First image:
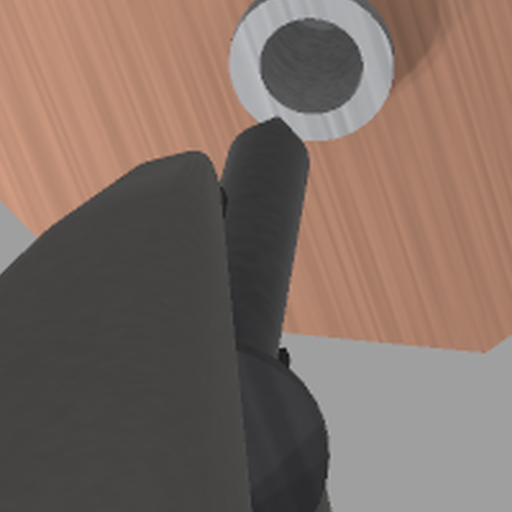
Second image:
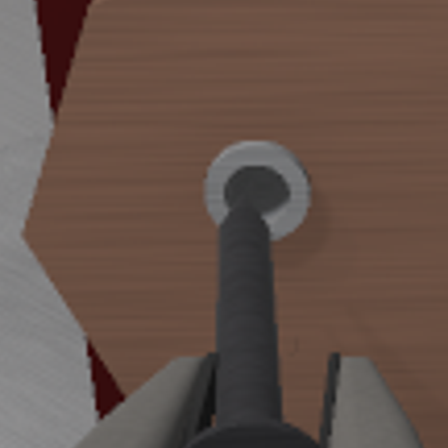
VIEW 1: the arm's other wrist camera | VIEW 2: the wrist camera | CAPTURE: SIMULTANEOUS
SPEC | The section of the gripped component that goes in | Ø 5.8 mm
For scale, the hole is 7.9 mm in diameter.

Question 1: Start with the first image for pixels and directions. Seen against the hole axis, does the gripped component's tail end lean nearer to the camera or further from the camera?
Nearer
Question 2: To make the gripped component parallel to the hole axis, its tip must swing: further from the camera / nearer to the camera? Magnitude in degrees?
Nearer, 5 degrees
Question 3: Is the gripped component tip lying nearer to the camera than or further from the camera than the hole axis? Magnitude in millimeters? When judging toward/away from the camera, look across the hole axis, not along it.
Further, 2.1 mm
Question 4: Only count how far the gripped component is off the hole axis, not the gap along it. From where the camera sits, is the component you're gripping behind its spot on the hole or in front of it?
Behind
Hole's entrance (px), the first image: [311, 66]
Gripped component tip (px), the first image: [277, 121]
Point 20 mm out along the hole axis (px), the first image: [292, 181]
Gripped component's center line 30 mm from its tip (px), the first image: [240, 286]
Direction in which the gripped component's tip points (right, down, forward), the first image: [-0.01, -0.36, 0.93]
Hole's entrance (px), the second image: [257, 195]
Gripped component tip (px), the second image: [243, 199]
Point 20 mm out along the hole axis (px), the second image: [245, 275]
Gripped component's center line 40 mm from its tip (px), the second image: [249, 404]
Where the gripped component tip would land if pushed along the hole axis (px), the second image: [246, 176]
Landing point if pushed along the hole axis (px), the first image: [284, 87]
